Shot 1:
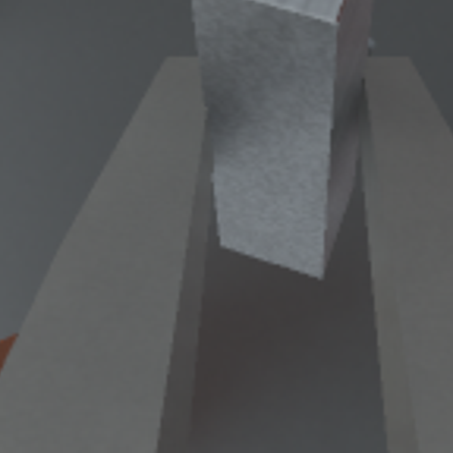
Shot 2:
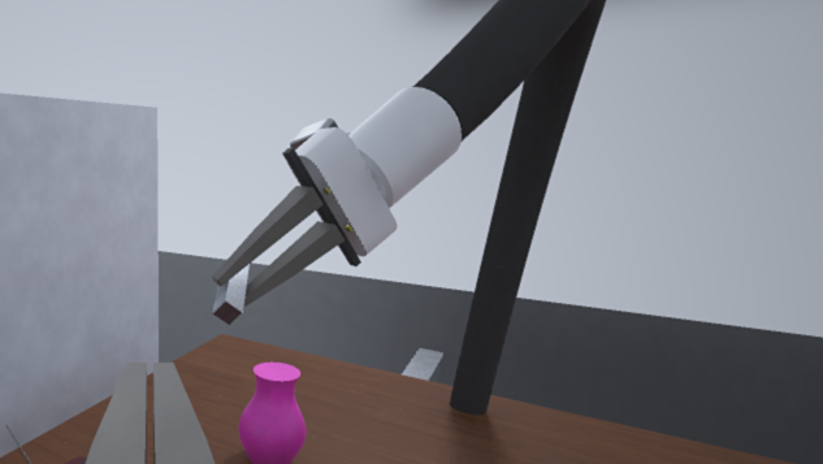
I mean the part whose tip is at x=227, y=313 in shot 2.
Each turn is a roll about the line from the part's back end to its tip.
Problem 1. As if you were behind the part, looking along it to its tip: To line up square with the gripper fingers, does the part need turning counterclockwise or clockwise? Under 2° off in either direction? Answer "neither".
counterclockwise

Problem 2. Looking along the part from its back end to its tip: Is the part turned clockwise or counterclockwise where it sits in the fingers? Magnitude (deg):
19° clockwise

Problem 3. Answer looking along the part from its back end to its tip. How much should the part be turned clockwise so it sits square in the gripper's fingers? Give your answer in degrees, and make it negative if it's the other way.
-19
